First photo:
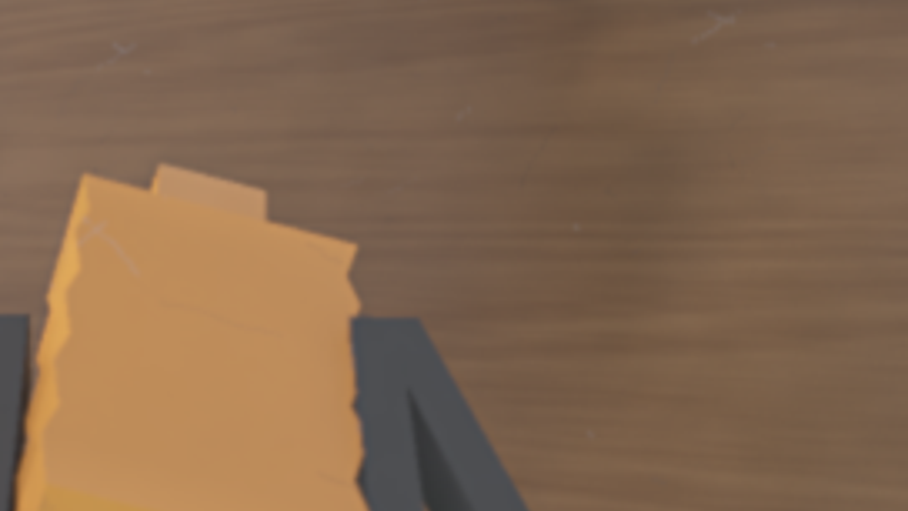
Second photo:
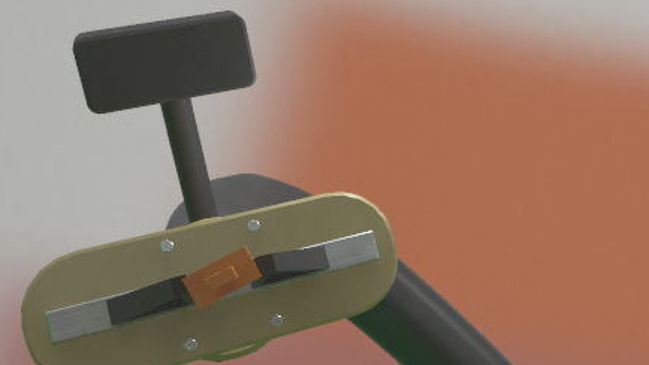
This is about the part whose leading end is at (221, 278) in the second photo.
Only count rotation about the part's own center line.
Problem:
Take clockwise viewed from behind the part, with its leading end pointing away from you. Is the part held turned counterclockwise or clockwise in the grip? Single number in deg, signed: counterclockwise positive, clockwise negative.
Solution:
-14.8
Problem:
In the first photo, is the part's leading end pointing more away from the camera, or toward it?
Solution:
Away
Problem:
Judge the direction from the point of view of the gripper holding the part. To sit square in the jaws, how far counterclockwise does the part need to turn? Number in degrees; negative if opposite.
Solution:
14.8
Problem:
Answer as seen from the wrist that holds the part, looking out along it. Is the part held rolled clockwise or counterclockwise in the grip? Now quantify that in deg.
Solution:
Clockwise, 14.8°
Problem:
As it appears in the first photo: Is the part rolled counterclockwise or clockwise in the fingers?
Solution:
Clockwise
